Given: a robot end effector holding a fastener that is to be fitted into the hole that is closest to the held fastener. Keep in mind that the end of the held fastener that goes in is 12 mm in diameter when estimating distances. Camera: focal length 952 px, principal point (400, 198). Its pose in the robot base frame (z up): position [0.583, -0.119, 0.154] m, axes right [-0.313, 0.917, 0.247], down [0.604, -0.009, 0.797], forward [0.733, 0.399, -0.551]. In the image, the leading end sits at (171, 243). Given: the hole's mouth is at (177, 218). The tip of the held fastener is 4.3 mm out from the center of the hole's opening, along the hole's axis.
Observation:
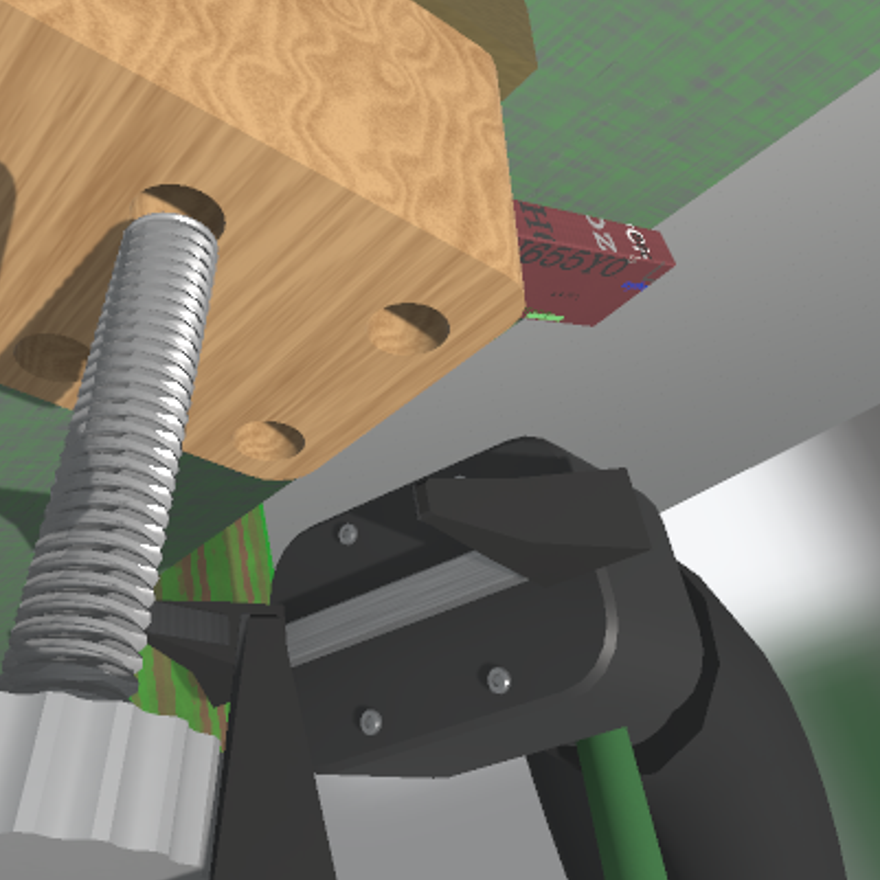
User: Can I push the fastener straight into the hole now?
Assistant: Yes. It's lined up and straight, so push it straight in.
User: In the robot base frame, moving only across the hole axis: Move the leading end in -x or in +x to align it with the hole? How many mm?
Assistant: 0.0 mm
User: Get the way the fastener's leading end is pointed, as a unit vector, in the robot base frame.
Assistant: [0.11, 0.29, -0.95]
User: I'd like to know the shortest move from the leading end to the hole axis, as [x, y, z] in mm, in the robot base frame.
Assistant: [0.0, 0.0, 0.0]
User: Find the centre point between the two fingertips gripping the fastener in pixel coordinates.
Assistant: (85, 626)
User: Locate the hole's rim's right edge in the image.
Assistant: (224, 228)
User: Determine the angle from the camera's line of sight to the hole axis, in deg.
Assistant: 47°
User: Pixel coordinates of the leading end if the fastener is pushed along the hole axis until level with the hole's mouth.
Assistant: (177, 218)
